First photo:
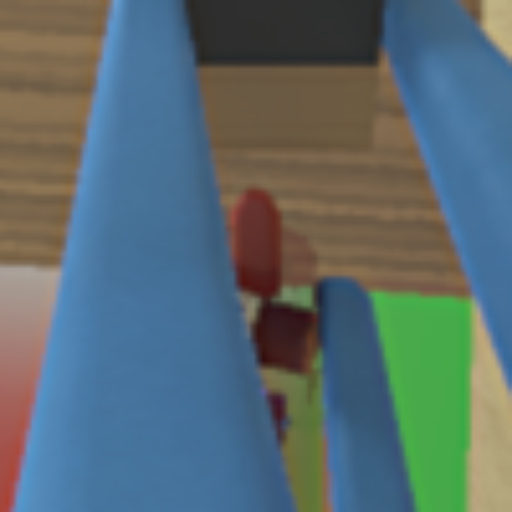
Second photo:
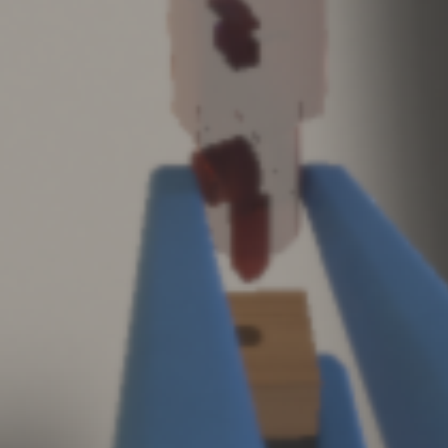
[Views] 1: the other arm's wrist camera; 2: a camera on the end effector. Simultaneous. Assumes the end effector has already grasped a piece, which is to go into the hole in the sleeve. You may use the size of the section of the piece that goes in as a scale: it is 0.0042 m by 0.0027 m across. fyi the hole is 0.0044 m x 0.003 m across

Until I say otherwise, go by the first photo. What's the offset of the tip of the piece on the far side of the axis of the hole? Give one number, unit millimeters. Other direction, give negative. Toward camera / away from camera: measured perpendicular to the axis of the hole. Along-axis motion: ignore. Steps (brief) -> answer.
The first photo: tip at x=256, y=193, hole at x=267, y=96
The second photo: tip at x=251, y=276, hole at x=241, y=336
Let g be the gap along the axis, d the offset away from the first photo's camera, and s the offset to the right in the first photo
s ≈ -0.4 mm
In the first photo it looks 7.8 mm out along the axis: 0.79 g - 0.61 d = 7.8
In the second photo it looks 5.8 mm out along the axis: 0.7 g + 0.69 d - 0.18 s = 5.8
Solving: g = 9.1 mm, d = -1.0 mm
Answer: -1.0
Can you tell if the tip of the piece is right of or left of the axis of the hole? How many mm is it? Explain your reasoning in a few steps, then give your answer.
Tip at x=256, y=193, hole at x=267, y=96
Gap along the axis ≈ 9.1 mm
Pushed straight in, it lands at x=262, y=103
Its miss has a component of 5.4 px left
Scale that way ≈ 12.68 px/mm
Offset = 5.4 / 12.68 = 0.4 mm
Answer: left, 0.4 mm
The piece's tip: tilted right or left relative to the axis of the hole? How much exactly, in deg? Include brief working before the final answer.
Tip at x=256, y=193
10 mm back along its center line: x=257, y=287
If it were straight, that would be at x=251, y=286
The difference has a component of 6.2 px right
At about 12.03 px/mm, that's 6.2 / 12.03 = 0.5 mm
Its back end leans asin(0.5 / 10) = 3° that way, so its tip points left
Answer: left, 3°
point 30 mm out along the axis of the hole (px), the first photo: x=250, y=374
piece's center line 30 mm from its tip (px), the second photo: x=247, y=33
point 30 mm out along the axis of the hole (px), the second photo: x=253, y=105
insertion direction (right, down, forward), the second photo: [0.01, 0.83, 0.56]
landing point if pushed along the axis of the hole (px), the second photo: x=247, y=342
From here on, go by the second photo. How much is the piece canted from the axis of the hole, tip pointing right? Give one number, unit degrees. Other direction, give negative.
3
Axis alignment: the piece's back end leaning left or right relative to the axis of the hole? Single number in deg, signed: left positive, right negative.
3
